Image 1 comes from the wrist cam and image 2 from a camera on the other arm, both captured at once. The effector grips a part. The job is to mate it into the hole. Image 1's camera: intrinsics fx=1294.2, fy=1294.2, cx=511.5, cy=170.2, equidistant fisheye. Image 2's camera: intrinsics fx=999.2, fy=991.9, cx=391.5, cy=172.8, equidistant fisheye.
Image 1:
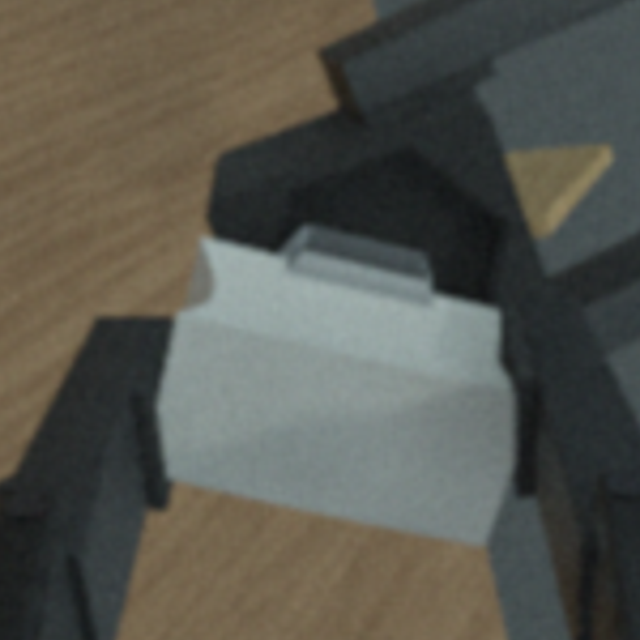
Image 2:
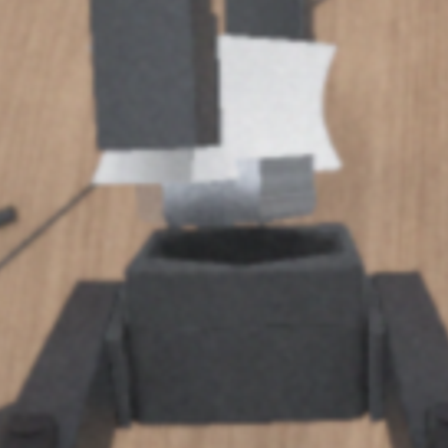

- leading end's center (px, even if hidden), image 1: (340,325)
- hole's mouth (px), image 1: (387,270)
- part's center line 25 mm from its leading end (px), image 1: (337,416)
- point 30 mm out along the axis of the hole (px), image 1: (407,364)
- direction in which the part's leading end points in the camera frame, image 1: [-0.11, -0.32, 0.94]
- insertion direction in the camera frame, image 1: [-0.17, -0.29, 0.94]
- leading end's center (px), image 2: (225,218)
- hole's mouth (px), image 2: (246,244)
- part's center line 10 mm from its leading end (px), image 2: (222,160)
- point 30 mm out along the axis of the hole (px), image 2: (241,61)
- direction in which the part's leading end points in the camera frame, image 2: [0.04, 1.00, 0.05]
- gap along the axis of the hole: 3 mm
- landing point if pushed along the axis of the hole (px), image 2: (226,236)
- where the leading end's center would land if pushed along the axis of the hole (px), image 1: (339,316)

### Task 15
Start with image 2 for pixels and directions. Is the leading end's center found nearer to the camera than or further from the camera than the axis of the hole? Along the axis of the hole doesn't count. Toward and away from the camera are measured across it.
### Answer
further

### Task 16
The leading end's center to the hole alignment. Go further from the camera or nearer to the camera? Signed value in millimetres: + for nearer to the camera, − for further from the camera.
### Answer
9

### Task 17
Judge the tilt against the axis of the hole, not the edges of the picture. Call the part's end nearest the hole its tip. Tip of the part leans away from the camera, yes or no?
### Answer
No

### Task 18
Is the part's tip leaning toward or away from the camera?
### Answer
It's leaning toward the camera.

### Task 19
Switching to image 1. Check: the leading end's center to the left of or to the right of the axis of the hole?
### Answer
left

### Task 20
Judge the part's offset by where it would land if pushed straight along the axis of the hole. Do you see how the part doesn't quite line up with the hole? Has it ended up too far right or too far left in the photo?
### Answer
It's ended up too far left.
